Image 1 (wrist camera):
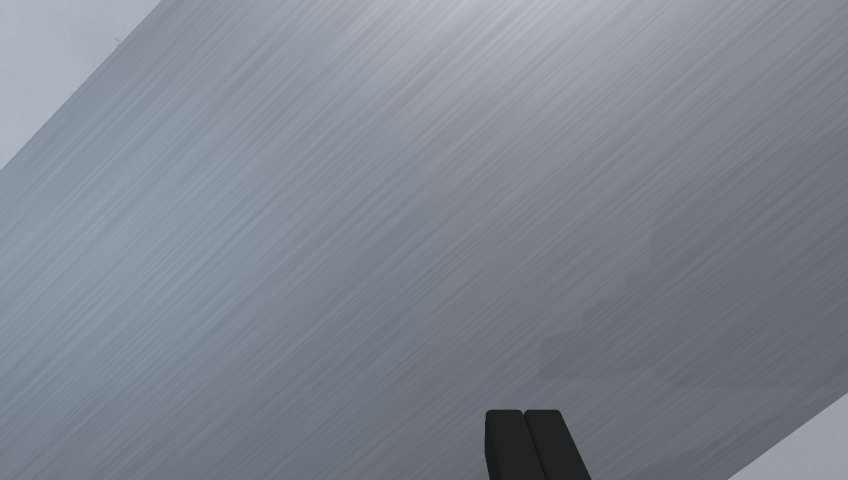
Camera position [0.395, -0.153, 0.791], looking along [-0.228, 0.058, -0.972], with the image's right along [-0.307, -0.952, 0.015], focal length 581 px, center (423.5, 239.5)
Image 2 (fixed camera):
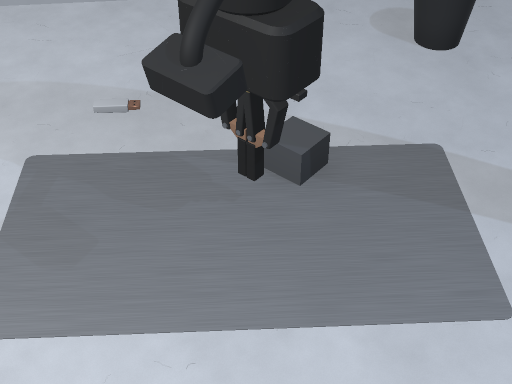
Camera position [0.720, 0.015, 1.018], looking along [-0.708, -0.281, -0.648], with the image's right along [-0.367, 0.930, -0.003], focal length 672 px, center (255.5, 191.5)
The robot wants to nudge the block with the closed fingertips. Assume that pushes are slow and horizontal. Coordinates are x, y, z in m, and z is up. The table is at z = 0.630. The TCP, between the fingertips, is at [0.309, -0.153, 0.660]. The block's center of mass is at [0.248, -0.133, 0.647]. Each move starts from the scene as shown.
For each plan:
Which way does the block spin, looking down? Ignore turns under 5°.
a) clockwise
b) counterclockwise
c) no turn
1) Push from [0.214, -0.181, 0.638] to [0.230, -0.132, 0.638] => a
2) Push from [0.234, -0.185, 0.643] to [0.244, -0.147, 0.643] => c
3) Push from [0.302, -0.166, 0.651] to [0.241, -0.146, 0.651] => a
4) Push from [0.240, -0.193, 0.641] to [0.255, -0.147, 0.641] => b
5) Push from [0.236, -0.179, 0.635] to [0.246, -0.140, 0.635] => c
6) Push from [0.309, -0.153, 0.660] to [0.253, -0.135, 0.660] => c
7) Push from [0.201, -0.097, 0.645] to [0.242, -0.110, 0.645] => a
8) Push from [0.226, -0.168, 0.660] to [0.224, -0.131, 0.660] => a
